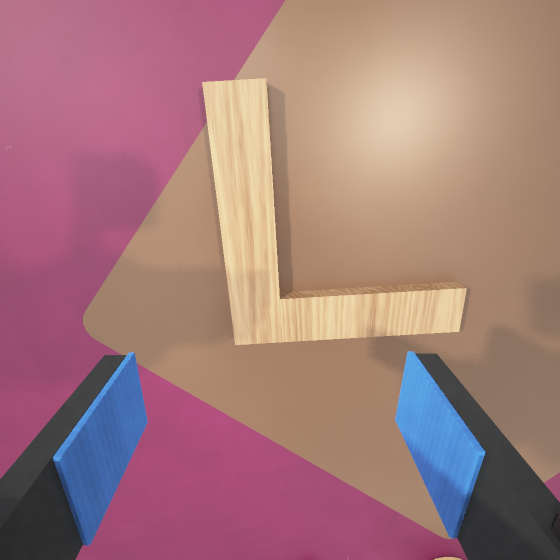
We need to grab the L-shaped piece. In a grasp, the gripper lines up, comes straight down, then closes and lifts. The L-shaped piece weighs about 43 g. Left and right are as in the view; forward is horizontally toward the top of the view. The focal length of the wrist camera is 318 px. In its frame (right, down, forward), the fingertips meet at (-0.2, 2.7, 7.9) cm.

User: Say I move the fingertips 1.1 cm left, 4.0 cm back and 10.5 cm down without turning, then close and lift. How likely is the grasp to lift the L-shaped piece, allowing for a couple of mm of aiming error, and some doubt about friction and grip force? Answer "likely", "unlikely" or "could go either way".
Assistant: unlikely

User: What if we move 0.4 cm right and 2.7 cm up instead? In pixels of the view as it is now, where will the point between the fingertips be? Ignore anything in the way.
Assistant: (298, 498)

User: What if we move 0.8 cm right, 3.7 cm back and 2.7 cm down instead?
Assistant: (295, 418)
